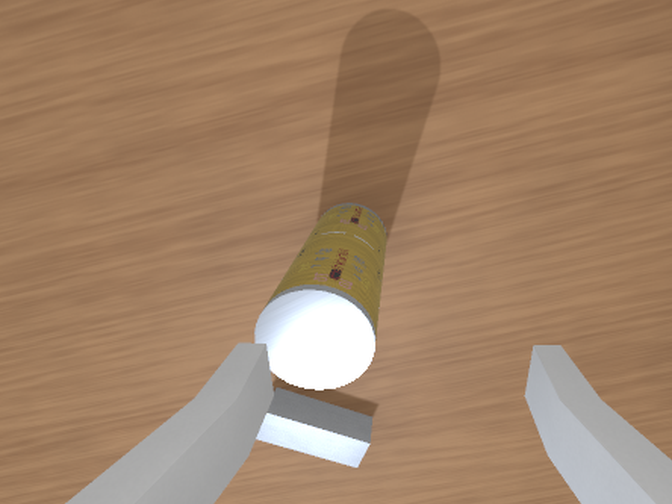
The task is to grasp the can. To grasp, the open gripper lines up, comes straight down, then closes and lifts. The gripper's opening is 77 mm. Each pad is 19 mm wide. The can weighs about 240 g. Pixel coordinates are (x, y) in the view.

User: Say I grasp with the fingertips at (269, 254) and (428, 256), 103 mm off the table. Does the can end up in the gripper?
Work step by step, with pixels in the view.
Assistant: Way in: clear.
The fingers overlap it by 31 mm from their tips.
They meet a corner or a slope.
That's too steep for friction to hold.
Answer: No
